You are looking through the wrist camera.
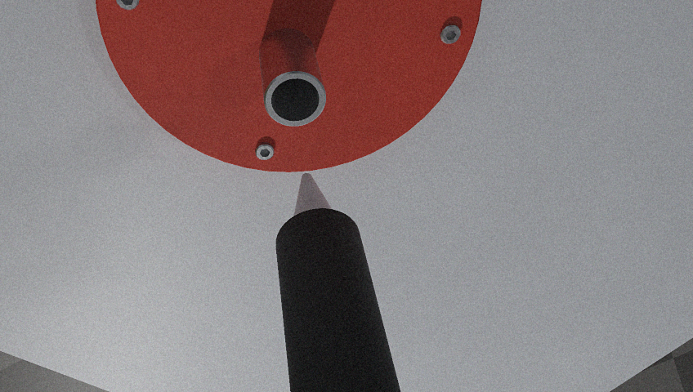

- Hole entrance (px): (295, 100)
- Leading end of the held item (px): (306, 177)
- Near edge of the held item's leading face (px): (305, 173)
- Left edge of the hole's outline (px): (271, 104)
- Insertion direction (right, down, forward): [-0.15, -0.60, 0.79]
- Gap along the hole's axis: 25.9 mm
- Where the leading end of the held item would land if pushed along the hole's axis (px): (295, 115)
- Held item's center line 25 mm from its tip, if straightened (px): (320, 256)
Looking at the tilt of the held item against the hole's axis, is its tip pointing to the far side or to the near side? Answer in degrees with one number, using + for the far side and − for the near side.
0
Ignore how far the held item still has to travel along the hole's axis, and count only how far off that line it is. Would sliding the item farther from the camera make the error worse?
Yes
